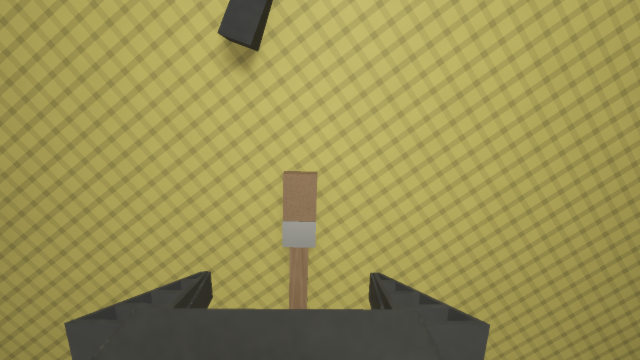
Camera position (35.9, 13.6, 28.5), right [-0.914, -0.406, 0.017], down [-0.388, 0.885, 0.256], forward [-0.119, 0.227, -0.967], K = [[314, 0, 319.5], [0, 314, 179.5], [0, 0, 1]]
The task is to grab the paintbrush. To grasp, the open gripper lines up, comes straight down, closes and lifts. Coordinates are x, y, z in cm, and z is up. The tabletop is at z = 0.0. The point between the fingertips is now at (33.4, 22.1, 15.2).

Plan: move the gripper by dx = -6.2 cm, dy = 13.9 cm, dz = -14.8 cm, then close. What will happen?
The fingers miss it, and close on air.

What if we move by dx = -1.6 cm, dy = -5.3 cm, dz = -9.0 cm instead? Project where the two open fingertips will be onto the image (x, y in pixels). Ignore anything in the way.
(296, 160) and (399, 162)

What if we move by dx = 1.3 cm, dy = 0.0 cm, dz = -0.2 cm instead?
(187, 271) and (343, 272)

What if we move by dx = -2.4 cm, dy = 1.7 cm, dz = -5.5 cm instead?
(264, 269) and (376, 270)

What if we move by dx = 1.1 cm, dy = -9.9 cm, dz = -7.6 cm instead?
(284, 83) and (402, 86)
